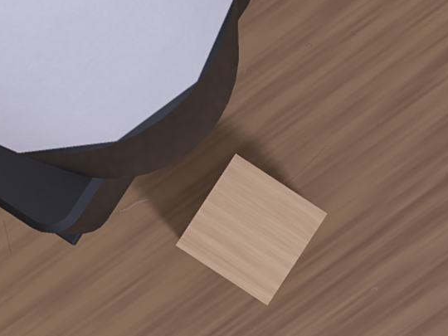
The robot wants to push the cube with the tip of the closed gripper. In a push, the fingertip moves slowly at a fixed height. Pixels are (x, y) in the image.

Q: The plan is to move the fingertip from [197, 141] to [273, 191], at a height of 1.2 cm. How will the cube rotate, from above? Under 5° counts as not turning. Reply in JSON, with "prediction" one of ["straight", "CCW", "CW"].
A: {"prediction": "CW"}
